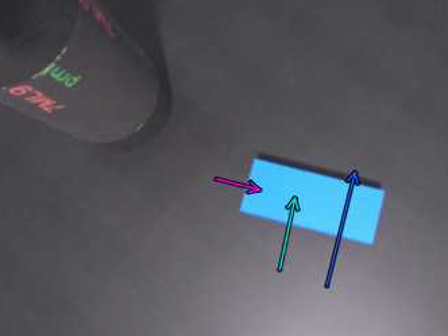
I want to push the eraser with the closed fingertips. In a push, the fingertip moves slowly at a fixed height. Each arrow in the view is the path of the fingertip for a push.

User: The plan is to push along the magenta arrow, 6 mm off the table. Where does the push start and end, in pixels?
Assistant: From (216, 178) to (259, 189)

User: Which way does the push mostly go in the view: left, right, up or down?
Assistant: right

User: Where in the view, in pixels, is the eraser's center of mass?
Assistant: (313, 202)

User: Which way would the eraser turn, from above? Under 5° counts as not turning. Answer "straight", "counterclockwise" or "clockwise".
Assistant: straight
